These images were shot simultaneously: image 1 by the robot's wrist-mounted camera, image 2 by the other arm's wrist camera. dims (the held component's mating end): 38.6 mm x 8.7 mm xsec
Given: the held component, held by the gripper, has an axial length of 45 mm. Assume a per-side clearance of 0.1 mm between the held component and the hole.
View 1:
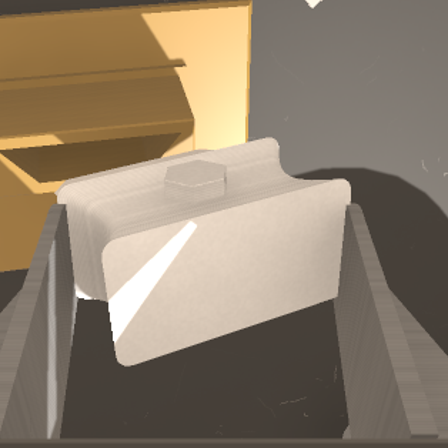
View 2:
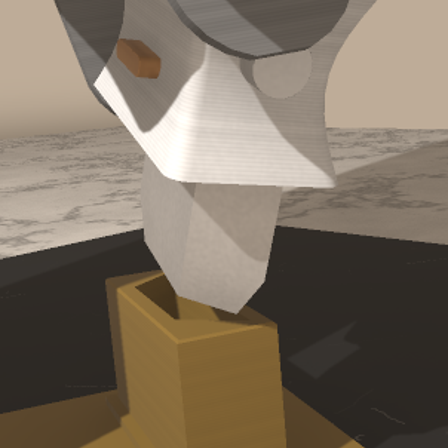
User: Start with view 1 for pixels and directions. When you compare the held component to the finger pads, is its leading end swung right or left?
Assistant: left
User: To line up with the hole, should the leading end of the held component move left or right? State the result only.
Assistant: left
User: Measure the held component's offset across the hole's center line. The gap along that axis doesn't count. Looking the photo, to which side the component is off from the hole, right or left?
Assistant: Right
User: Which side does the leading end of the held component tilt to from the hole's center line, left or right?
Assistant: left
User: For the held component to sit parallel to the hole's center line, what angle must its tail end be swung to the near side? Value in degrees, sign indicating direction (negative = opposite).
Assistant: -8.6
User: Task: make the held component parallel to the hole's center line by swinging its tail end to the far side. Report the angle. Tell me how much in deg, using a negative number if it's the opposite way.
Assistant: +8.6
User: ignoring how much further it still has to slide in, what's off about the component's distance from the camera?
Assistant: it's too far
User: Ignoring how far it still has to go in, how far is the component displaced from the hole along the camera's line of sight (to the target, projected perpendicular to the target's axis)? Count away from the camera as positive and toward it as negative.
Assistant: +2.2 mm
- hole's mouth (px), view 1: (92, 159)
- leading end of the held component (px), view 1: (136, 178)
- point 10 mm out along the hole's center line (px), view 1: (95, 184)
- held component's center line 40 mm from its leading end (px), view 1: (222, 257)
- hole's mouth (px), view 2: (180, 297)
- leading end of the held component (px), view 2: (182, 266)
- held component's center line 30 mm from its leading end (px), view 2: (213, 70)
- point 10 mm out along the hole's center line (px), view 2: (174, 236)
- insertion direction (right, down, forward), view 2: [0.07, 0.98, 0.17]
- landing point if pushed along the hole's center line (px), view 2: (186, 311)
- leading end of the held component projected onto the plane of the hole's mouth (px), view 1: (133, 162)
